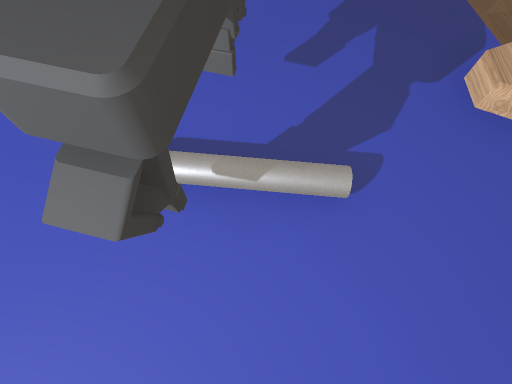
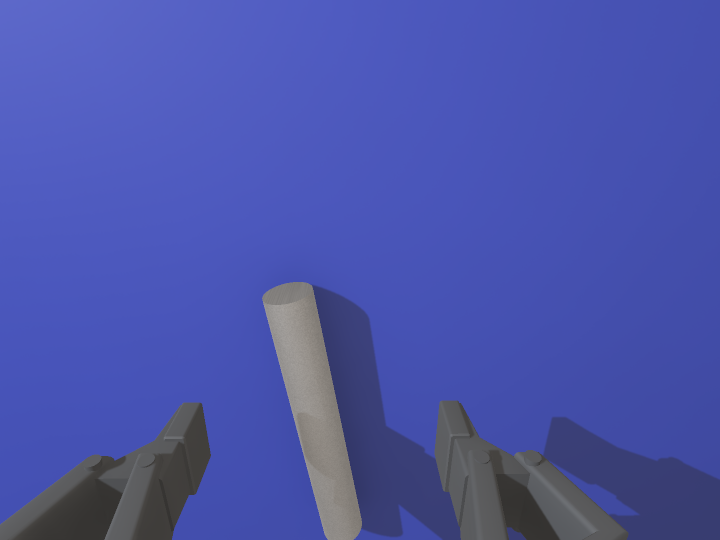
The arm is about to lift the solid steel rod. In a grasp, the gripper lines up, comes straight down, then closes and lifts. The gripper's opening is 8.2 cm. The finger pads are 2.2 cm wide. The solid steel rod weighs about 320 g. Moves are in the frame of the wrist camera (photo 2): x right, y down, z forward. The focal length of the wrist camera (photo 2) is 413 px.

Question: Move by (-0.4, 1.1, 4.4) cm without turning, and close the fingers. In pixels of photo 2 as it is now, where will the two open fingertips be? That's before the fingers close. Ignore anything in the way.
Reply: (233, 417) and (410, 415)

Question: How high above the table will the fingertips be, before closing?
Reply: 0.5 cm

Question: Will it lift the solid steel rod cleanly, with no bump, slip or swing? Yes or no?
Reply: Yes
